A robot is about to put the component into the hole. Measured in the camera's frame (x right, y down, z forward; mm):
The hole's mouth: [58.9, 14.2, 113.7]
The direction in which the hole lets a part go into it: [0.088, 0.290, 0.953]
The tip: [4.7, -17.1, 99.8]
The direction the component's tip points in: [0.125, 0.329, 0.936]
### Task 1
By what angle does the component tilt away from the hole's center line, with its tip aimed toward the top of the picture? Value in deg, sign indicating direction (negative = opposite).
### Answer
-2
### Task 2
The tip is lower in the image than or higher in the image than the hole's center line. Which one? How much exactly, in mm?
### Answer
26.0 mm higher
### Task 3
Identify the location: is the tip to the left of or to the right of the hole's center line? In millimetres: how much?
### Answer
52.0 mm left
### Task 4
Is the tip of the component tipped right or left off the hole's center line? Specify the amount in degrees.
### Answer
2° right
